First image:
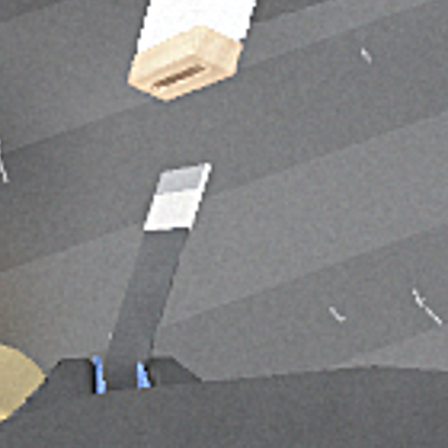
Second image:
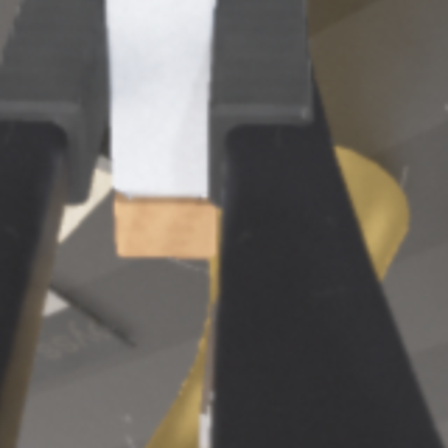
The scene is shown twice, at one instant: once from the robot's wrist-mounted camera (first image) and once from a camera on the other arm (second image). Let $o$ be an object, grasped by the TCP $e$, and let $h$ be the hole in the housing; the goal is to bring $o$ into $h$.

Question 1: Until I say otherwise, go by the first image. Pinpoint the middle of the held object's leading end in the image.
(185, 169)
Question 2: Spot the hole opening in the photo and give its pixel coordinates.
(177, 78)
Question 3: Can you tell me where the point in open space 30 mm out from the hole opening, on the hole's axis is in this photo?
(127, 253)
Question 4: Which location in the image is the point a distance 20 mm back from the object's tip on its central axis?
(147, 289)
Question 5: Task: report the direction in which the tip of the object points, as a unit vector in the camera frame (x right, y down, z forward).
[0.30, -0.95, 0.04]
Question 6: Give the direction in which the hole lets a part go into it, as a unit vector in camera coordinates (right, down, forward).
[0.28, -0.96, 0.08]
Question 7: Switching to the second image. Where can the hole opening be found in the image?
(174, 185)
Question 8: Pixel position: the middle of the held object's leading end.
(210, 356)
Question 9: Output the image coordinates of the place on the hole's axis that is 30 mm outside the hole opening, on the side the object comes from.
(181, 438)
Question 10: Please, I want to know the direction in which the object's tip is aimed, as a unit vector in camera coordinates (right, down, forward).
[0.00, -0.91, -0.41]
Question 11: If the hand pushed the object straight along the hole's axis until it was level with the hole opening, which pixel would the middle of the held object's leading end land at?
(208, 216)
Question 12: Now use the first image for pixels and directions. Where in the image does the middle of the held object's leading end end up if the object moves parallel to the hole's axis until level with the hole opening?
(210, 80)
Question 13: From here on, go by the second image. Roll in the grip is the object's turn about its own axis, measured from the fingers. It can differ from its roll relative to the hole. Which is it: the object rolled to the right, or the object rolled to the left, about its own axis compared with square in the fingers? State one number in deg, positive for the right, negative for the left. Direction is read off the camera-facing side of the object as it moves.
21
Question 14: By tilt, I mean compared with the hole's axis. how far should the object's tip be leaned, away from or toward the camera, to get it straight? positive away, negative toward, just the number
+3°
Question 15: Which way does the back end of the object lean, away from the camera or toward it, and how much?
Away from the camera, 3 degrees.
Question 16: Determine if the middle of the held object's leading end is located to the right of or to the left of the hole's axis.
Right
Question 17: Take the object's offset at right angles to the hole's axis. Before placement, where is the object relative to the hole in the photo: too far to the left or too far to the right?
It's too far to the right.
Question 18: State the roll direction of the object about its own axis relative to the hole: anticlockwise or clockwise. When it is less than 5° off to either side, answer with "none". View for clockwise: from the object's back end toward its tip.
none
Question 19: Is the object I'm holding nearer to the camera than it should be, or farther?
It's nearer than it should be.
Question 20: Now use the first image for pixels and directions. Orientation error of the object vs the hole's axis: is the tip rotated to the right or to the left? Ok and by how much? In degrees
Right, 1°
